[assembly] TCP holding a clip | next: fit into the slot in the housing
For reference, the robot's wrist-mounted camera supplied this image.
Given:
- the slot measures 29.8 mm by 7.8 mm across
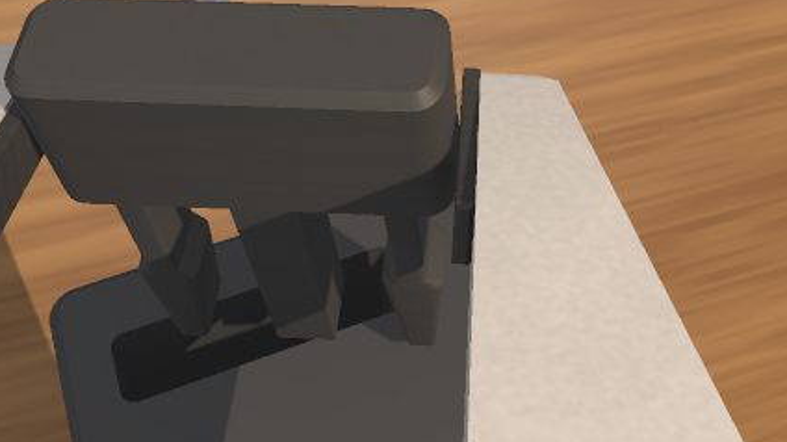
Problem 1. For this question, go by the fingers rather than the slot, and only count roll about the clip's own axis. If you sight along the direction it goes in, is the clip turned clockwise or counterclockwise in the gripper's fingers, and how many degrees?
Clockwise, 2 degrees
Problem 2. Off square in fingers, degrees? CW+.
+2°
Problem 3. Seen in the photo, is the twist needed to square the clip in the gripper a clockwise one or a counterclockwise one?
It's a counterclockwise twist.
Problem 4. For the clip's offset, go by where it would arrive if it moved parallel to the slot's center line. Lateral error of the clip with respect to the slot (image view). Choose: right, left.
Right
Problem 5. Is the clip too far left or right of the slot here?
right
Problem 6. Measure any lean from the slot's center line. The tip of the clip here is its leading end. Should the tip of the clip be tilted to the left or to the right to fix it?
The tip should be tilted to the left.
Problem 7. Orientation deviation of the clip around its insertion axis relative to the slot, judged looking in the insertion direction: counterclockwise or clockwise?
clockwise
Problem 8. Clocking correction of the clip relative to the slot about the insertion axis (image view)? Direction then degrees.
CCW 26 deg
